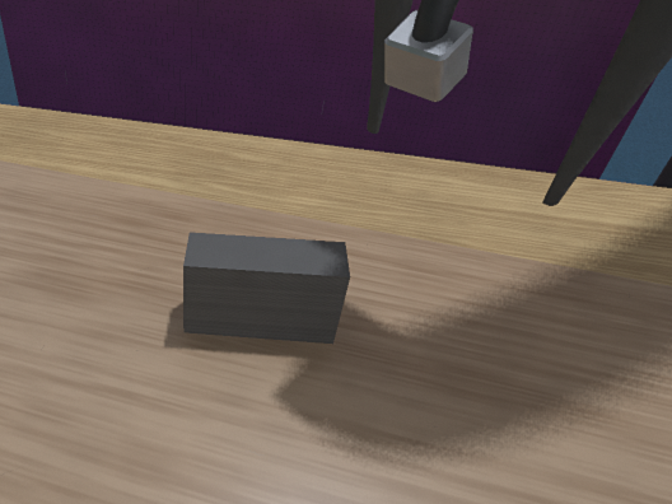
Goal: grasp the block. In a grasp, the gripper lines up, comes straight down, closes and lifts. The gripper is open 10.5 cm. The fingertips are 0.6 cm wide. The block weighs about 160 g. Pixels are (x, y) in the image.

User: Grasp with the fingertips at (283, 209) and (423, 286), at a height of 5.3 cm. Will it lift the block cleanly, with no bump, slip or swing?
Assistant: No.
